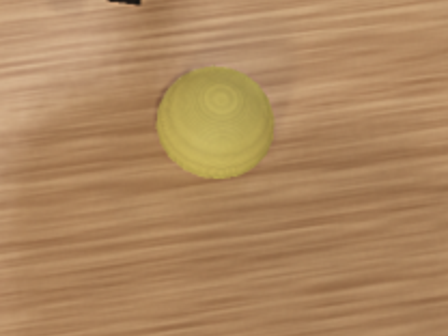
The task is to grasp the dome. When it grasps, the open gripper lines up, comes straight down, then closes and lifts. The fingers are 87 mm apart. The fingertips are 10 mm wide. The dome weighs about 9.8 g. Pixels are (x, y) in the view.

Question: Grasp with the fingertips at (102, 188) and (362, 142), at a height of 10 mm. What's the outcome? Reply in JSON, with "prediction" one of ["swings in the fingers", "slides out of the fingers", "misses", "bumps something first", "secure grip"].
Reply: {"prediction": "slides out of the fingers"}
